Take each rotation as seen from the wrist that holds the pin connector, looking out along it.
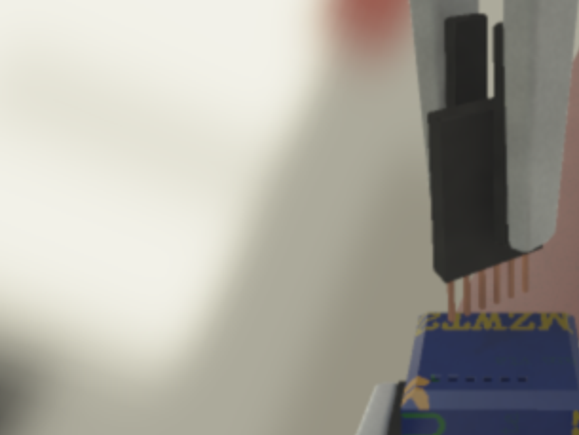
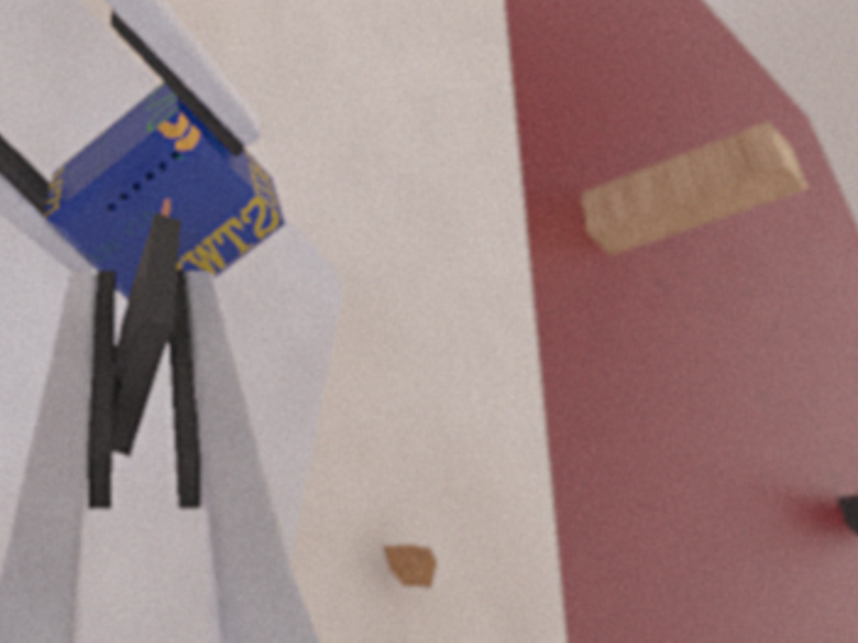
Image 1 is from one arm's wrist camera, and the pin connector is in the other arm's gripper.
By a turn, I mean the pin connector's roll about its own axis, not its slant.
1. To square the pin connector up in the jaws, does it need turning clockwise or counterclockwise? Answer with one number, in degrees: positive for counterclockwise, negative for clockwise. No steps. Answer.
17
